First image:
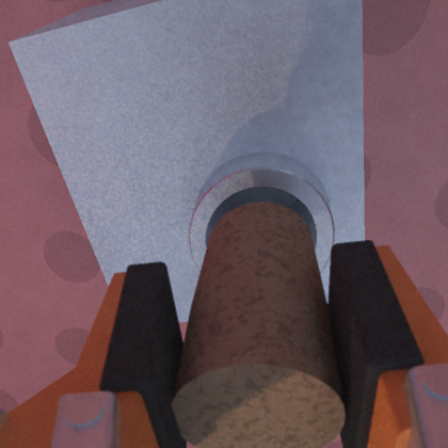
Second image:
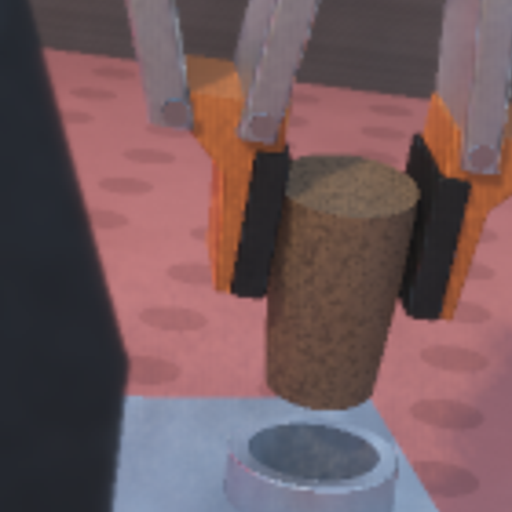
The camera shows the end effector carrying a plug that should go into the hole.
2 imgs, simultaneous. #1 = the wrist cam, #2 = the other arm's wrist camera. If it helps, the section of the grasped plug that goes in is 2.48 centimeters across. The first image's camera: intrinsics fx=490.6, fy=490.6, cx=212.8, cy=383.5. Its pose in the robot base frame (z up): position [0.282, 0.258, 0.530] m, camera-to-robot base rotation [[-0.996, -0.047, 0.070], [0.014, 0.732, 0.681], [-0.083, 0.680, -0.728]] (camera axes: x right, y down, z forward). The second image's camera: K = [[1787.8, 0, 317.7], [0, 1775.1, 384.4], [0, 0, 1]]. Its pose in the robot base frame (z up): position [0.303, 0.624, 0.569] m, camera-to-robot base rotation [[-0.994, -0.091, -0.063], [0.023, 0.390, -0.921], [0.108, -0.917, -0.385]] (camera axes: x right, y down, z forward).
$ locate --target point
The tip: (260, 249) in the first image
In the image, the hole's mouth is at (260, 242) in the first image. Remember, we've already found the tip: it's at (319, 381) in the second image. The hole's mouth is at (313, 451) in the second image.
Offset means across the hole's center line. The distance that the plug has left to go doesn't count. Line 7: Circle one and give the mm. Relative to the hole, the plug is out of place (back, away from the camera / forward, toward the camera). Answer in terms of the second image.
Back, away from the camera, 5 mm
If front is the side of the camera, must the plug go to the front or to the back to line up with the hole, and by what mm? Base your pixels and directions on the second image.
To the front, 5 mm.
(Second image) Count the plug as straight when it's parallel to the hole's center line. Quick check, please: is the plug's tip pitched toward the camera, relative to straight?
No
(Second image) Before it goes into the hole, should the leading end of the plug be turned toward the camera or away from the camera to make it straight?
toward
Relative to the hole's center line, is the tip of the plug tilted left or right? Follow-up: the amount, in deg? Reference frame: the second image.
left, 1 deg
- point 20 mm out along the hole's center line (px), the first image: (259, 288)
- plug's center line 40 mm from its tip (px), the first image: (256, 408)
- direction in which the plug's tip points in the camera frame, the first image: [0.07, -0.79, 0.61]
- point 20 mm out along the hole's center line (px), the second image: (325, 356)
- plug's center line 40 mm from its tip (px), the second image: (345, 195)
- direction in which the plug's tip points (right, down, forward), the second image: [-0.12, 0.84, 0.52]
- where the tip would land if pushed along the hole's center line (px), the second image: (312, 440)
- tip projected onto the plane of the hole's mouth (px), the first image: (260, 221)
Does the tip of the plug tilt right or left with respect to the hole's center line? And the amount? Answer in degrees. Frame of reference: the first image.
0 deg
